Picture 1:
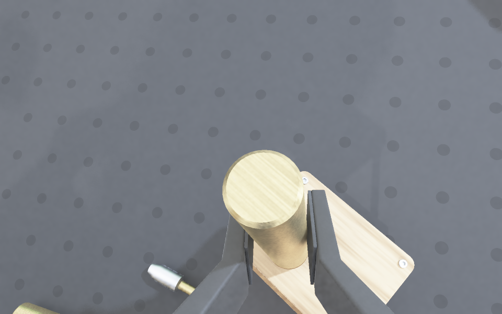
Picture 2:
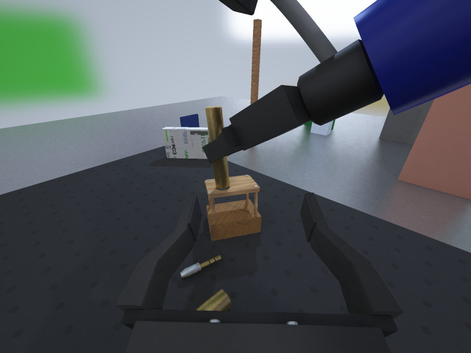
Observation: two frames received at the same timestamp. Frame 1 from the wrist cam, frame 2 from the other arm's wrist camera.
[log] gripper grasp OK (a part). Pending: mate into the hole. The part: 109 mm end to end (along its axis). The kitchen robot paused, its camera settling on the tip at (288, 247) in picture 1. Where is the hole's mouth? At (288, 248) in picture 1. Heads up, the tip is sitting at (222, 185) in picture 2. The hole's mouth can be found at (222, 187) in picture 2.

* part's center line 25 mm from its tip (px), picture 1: (285, 240)
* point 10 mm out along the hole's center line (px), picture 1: (288, 245)
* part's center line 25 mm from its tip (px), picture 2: (220, 169)
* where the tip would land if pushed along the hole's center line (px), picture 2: (222, 187)
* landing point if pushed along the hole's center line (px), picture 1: (288, 248)

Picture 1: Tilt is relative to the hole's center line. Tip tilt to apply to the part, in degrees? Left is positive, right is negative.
+4.5°
